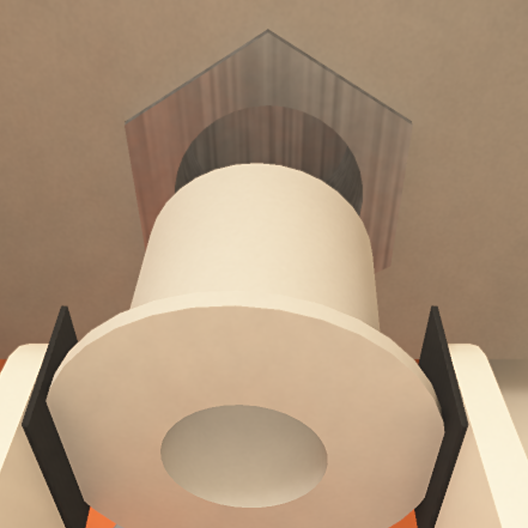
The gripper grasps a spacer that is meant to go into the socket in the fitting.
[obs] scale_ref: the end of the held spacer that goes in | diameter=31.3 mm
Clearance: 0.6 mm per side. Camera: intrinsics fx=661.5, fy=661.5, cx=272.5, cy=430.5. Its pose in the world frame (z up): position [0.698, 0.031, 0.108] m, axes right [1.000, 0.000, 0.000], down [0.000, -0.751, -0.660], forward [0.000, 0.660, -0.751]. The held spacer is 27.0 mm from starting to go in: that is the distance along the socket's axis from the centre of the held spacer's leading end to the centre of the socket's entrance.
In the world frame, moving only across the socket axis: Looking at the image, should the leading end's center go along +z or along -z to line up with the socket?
-z
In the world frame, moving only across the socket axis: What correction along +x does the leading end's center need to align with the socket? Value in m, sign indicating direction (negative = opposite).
0.001
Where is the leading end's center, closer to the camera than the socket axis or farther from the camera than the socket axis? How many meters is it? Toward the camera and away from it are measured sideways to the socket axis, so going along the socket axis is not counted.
0.005 m closer
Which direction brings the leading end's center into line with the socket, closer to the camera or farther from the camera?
farther
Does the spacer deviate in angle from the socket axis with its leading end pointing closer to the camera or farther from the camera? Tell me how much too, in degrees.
1° closer
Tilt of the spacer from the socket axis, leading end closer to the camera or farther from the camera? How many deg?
1° closer
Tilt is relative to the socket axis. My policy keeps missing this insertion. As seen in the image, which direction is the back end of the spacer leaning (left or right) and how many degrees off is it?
Left, 2 degrees
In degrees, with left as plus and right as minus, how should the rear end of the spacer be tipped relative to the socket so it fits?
-2°
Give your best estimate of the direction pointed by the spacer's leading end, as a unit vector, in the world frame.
[0.04, 1.00, 0.02]
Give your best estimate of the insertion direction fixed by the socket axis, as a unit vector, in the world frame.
[0.00, 1.00, 0.00]
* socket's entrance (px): x=268, y=201
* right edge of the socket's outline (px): x=362, y=203
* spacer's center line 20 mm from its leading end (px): x=251, y=369
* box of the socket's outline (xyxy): [174, 106, 362, 279]
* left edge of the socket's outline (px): x=175, y=200
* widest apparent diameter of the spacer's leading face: 224 px
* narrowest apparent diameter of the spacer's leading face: 186 px
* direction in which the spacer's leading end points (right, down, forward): [0.04, -0.76, 0.65]
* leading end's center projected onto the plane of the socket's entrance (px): x=262, y=174
